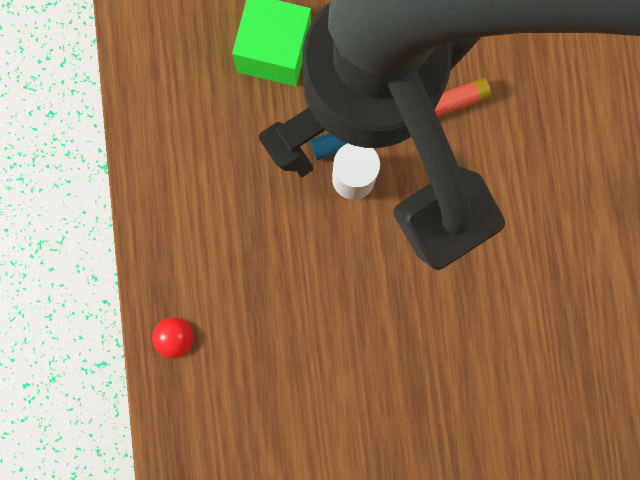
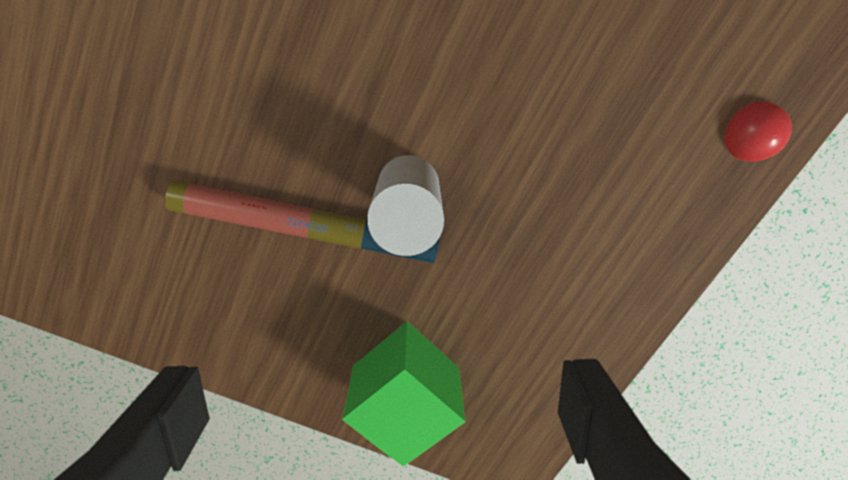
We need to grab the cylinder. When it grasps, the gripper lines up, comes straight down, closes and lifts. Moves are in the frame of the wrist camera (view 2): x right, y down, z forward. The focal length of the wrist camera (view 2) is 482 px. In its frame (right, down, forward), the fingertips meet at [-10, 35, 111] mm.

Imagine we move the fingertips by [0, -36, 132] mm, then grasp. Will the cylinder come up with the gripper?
No.

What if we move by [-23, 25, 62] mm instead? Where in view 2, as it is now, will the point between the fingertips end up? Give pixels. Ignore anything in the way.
[332, 405]

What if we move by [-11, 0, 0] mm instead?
[336, 389]

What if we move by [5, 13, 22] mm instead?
[406, 413]

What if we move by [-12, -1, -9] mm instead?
[323, 397]

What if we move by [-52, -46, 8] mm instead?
[174, 194]

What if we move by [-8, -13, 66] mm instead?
[376, 298]

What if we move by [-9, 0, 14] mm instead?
[352, 373]

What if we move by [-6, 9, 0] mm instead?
[355, 429]
